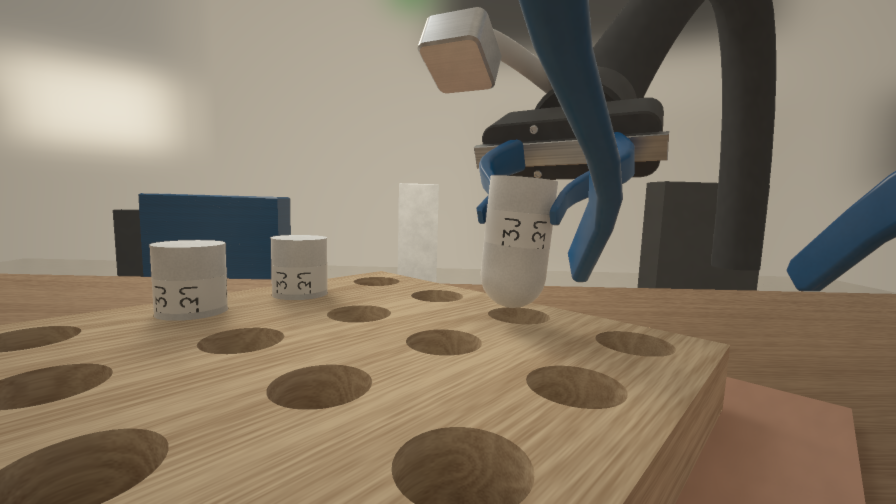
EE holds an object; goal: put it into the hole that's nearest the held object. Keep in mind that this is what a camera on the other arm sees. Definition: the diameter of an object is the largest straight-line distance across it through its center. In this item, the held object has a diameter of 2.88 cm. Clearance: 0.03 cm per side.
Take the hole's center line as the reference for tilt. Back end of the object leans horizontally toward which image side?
Right
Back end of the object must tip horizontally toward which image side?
Left
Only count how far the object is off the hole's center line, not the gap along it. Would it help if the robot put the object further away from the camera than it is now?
Yes
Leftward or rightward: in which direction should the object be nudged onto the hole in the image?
Rightward
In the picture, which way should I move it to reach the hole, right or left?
right
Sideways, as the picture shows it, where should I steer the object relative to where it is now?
Further right
